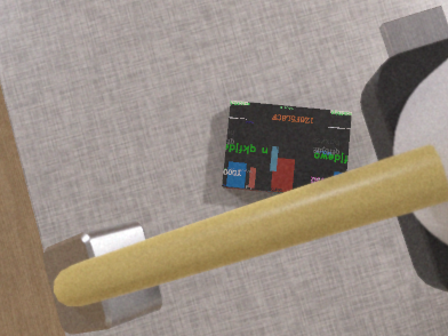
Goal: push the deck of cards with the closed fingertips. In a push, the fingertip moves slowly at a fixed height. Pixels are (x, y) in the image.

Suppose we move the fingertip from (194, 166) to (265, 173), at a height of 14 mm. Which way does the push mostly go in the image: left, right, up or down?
right

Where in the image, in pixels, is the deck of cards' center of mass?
(286, 150)

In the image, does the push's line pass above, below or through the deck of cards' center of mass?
Below it

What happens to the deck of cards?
It slides, and turns counterclockwise by about 25° (seen from above).
